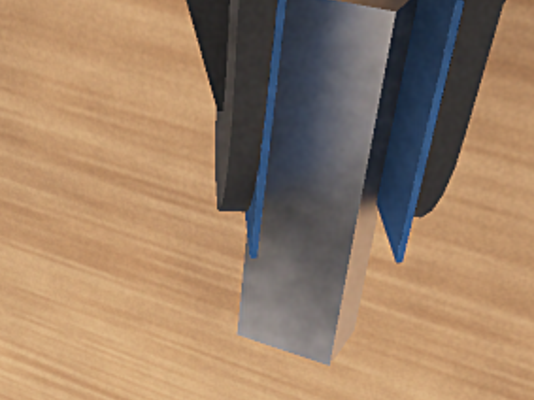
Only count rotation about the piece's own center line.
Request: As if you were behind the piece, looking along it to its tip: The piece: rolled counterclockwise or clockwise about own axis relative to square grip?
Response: Clockwise

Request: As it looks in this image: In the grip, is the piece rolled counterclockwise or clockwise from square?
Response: Clockwise
